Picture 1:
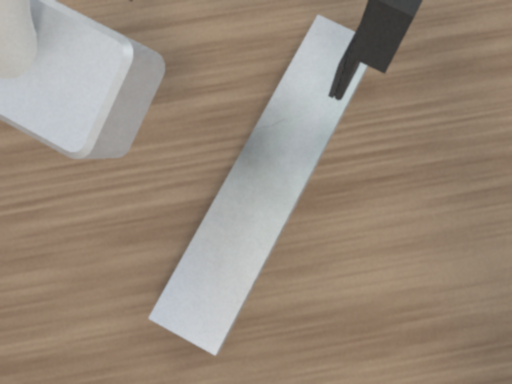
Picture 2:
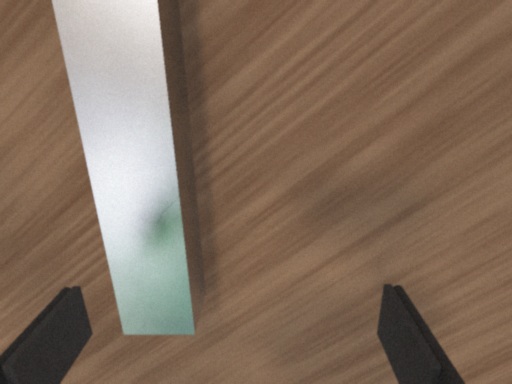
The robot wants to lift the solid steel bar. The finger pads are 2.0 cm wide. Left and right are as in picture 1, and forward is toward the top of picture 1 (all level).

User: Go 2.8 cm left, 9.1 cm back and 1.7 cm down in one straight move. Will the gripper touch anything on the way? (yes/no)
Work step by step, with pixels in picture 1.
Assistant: Path of the gripper's tip: (238, 30) to (171, 245)
Height above the table: 6.0 cm to 4.3 cm
Nothing is in the way.
Answer: no
